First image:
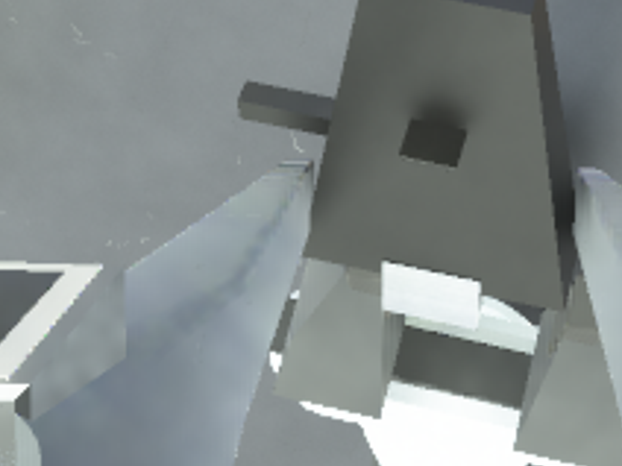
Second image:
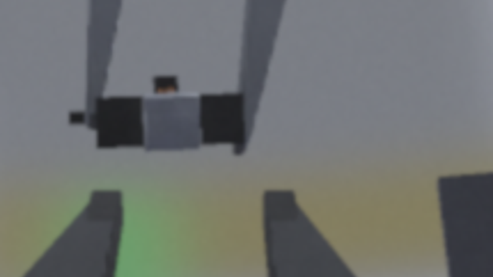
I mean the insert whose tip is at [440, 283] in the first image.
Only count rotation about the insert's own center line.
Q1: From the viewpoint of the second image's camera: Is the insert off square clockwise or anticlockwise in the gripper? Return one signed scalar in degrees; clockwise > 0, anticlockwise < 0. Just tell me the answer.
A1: -12

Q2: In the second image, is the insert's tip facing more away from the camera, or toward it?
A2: Toward

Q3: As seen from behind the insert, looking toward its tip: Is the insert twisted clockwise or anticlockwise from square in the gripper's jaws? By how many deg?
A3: 12° clockwise

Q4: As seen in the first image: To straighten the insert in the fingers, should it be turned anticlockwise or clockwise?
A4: Anticlockwise

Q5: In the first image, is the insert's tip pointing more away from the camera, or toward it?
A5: Away
